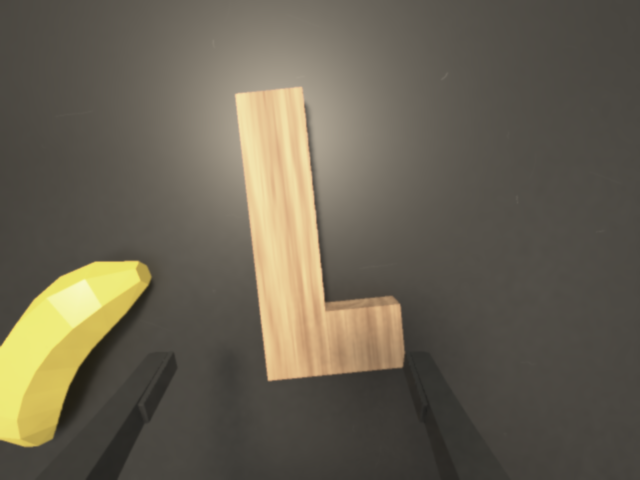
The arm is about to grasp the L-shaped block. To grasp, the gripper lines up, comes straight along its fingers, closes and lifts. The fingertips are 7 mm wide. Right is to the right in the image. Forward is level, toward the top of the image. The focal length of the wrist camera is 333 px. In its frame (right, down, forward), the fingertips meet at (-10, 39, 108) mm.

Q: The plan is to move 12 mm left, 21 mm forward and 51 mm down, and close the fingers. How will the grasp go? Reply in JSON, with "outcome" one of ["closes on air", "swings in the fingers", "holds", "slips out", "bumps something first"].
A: {"outcome": "holds"}

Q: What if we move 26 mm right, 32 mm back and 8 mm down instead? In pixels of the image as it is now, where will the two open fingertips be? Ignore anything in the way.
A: (261, 437) and (470, 437)

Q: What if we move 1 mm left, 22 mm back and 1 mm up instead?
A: (173, 424) and (399, 424)

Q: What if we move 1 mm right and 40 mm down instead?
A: (216, 322) and (382, 321)

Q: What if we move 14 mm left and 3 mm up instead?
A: (126, 363) and (360, 363)
